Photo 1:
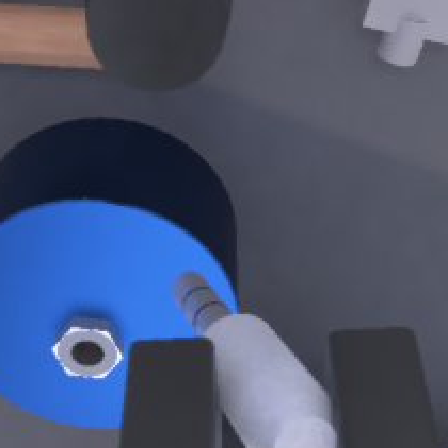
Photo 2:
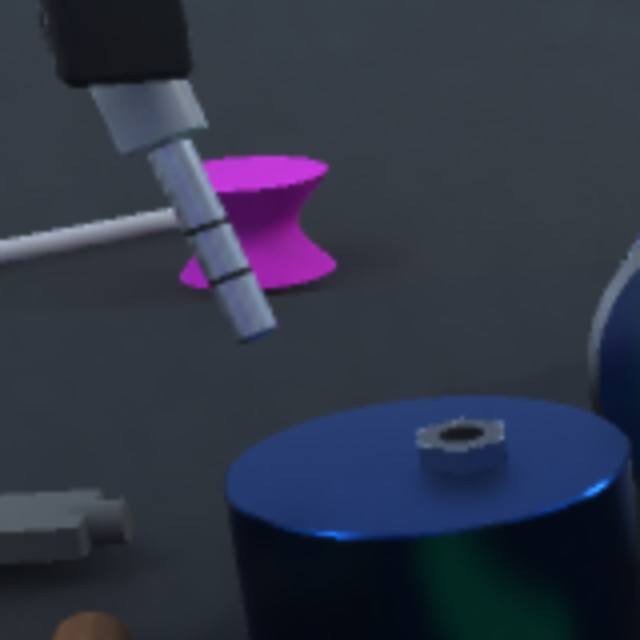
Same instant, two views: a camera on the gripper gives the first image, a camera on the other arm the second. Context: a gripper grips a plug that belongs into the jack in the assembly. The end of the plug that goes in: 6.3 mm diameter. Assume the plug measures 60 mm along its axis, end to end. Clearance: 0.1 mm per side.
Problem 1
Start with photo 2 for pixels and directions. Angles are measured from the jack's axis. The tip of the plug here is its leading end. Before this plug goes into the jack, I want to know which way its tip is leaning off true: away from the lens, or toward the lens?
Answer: Toward the lens

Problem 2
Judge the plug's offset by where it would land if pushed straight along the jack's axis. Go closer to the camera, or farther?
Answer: Closer.

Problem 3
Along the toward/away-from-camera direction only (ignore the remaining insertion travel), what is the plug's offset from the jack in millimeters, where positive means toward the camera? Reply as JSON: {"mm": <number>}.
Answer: {"mm": -18}

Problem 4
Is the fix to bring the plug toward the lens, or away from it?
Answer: Toward the lens, 18 mm.

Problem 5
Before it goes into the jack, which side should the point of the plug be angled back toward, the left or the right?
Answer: It should be angled back toward the left.

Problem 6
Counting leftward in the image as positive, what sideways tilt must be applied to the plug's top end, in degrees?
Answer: -17°

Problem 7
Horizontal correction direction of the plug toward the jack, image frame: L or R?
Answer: R

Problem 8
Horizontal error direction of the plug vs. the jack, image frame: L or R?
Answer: L

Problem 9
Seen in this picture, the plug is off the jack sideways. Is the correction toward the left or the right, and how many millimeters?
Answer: Toward the right, 26 mm
